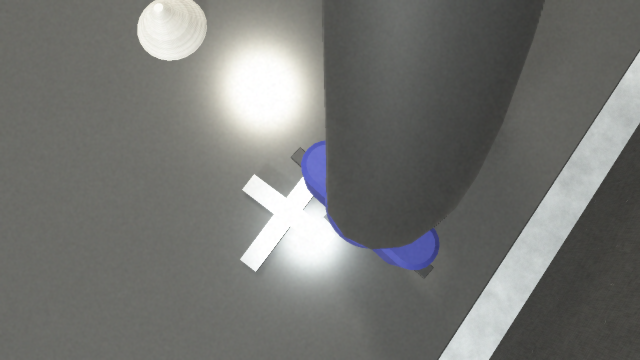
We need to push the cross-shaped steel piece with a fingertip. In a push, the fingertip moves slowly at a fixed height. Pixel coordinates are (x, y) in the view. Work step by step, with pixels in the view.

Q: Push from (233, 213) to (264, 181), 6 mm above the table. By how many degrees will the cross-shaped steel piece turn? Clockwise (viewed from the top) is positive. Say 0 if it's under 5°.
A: Center of mass: (288, 212)
Looking along the push, its line passes 36 mm left of the center of mass.
Pushing on the left turns it clockwise.
Answer: 25
